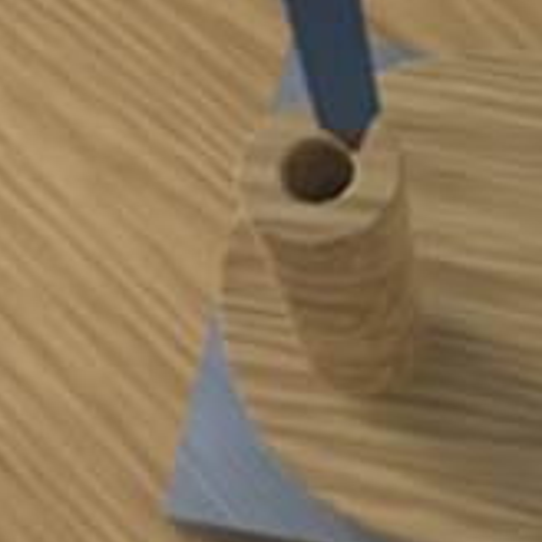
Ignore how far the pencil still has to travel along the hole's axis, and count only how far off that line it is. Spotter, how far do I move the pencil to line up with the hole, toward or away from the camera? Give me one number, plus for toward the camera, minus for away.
-1 mm
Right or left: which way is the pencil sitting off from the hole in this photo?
right
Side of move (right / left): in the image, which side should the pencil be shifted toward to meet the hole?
Left
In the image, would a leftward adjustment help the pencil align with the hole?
Yes
